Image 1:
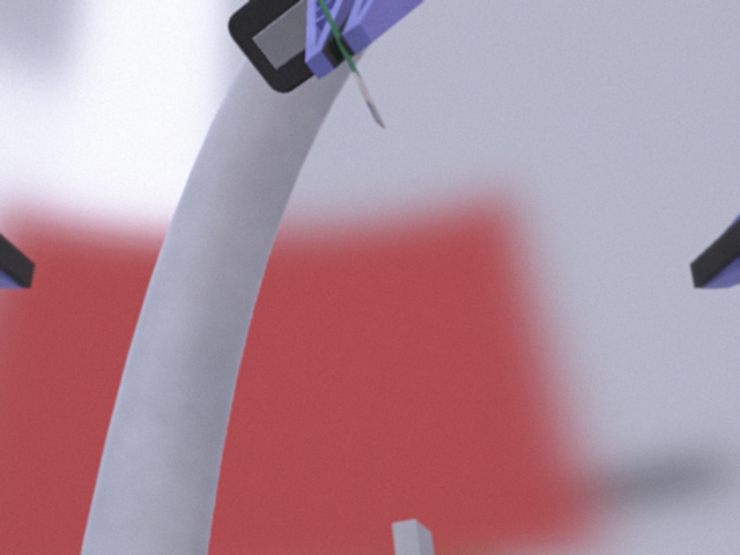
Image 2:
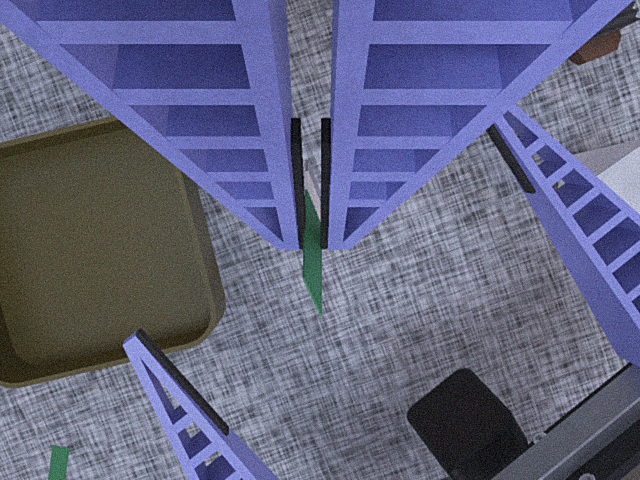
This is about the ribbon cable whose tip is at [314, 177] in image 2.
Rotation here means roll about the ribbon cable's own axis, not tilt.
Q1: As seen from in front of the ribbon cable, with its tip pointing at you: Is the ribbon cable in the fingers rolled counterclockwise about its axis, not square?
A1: No
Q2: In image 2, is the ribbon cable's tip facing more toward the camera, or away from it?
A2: Away
